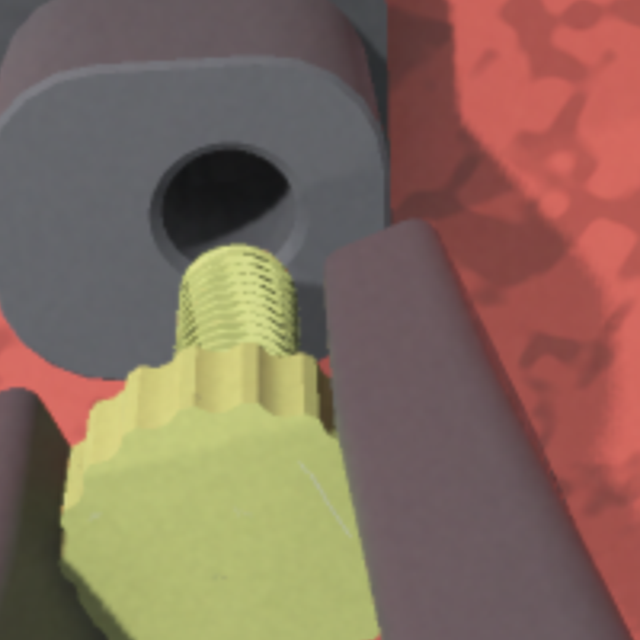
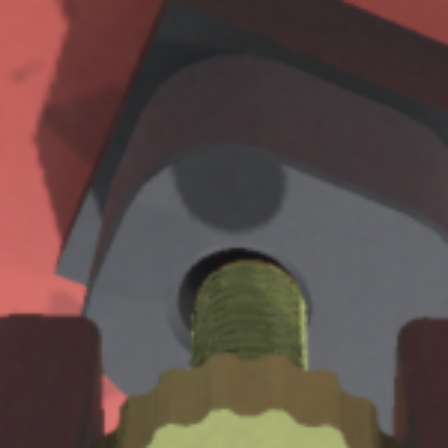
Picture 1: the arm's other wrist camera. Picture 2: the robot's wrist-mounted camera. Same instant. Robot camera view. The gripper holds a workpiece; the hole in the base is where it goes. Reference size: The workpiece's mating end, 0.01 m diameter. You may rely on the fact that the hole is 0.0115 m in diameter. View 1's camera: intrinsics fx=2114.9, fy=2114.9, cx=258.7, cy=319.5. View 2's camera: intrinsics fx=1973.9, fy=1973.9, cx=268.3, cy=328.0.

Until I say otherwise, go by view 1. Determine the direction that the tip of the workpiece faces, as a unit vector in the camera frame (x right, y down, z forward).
[0.00, -0.49, 0.87]

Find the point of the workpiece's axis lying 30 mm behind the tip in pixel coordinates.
[236, 498]

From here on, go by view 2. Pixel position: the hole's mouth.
[238, 308]

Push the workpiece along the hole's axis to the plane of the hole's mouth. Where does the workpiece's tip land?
[252, 271]

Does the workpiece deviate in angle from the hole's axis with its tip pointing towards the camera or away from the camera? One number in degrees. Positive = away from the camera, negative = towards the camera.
1

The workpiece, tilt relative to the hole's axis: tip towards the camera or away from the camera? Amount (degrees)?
Away, 1 degree

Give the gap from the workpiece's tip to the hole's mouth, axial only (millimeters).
6.8 mm

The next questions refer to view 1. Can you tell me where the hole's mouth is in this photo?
[229, 216]

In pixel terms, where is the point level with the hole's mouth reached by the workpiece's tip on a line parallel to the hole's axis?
[236, 259]

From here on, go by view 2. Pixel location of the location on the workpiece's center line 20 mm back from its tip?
[248, 427]

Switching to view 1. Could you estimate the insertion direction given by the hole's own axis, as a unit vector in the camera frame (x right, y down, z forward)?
[-0.03, -0.46, 0.89]

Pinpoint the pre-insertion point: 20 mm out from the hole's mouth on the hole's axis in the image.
[234, 325]

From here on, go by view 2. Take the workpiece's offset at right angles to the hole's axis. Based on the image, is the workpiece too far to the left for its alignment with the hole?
No

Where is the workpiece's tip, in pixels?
[249, 307]

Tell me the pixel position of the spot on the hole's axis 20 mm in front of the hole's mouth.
[227, 424]

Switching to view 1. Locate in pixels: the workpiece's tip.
[238, 295]

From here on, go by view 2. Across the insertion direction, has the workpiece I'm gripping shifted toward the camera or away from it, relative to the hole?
It has shifted toward the camera.

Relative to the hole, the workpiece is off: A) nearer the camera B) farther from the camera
A

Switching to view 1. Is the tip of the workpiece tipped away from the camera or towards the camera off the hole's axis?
Towards

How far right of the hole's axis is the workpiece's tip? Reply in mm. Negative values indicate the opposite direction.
0.4
